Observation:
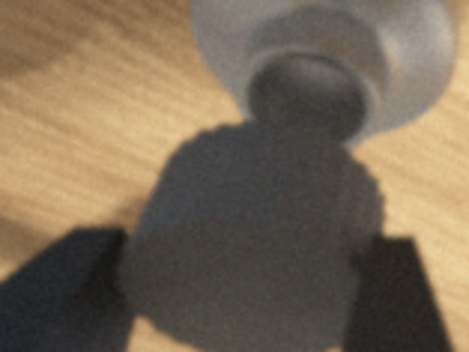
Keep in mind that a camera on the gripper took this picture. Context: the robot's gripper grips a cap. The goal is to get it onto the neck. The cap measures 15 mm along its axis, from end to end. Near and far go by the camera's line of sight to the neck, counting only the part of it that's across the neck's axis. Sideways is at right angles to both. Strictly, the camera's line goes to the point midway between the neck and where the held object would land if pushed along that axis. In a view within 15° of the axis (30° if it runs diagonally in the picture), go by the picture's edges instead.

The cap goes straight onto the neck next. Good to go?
Yes. It's lined up and straight, so slide it straight on.
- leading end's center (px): [276, 200]
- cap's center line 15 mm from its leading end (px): [246, 297]
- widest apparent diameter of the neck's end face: 145 px
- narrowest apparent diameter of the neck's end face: 101 px
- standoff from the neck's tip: 18.1 mm
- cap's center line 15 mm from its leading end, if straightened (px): [246, 297]
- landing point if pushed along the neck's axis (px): [305, 107]
